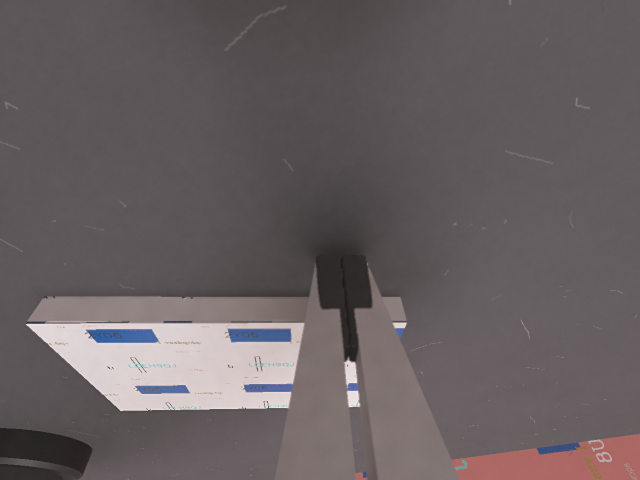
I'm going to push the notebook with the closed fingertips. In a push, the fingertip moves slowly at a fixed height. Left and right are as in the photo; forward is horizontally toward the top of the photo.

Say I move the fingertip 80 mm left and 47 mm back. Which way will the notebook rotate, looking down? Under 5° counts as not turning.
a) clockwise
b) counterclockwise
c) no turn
b

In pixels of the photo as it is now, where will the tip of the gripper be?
[152, 340]

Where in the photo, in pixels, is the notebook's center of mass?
[239, 362]

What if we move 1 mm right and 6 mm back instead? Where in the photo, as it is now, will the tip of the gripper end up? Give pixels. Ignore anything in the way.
[343, 276]

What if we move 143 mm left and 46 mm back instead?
[2, 343]
